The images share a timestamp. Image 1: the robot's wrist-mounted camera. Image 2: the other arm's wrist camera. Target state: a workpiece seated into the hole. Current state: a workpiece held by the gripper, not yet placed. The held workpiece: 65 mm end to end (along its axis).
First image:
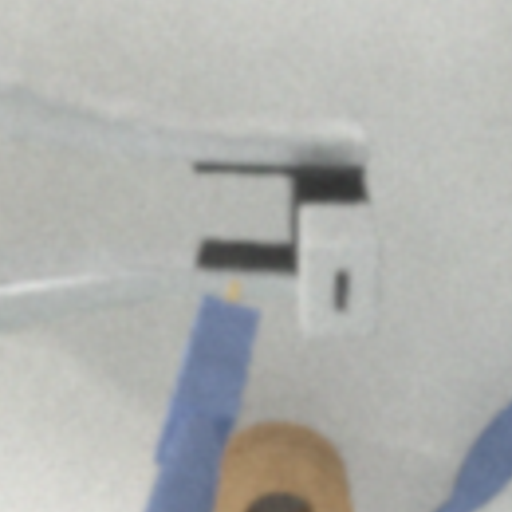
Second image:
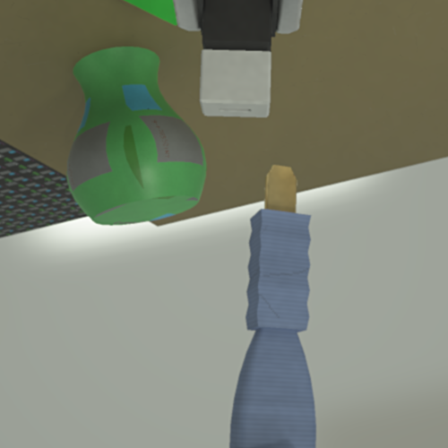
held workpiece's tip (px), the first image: (232, 291)
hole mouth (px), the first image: (342, 292)
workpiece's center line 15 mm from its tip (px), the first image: (208, 386)
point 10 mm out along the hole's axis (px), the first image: (352, 346)
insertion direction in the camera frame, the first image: [0.06, -0.30, 0.95]
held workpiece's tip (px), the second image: (281, 166)
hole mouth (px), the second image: (235, 110)
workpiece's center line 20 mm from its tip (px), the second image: (277, 309)
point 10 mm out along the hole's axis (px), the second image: (233, 172)
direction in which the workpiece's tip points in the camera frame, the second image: [0.04, -0.96, 0.27]
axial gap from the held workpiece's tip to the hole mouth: 11 mm
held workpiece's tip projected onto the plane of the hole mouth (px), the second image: (283, 87)
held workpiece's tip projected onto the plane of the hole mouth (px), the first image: (228, 231)
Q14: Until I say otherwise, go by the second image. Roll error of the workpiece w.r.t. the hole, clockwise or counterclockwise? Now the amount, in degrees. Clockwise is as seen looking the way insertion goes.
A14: 16.6° clockwise
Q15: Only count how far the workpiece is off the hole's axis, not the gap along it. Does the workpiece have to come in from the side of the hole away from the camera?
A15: No
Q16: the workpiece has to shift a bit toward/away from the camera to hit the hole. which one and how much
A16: away, 11 mm
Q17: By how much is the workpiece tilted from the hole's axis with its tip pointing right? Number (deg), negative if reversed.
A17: 0.8
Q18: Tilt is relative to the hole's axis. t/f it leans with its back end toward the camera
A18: true
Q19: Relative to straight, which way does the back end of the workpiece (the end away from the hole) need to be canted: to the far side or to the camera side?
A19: Far side
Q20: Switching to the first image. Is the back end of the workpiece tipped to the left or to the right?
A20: left
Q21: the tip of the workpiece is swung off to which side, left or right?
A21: right
